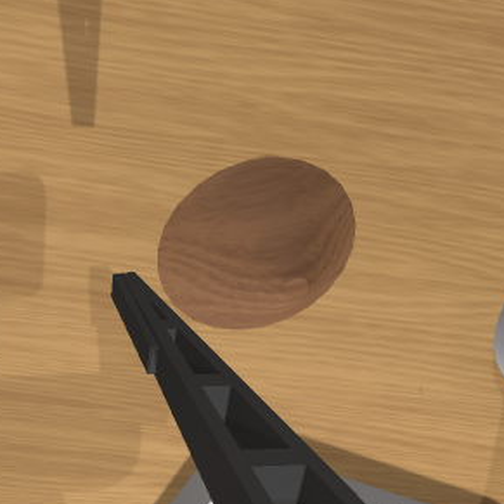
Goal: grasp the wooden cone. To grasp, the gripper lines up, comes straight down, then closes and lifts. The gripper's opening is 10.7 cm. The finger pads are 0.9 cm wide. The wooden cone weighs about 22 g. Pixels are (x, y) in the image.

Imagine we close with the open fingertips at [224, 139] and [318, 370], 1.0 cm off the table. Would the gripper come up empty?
Yes
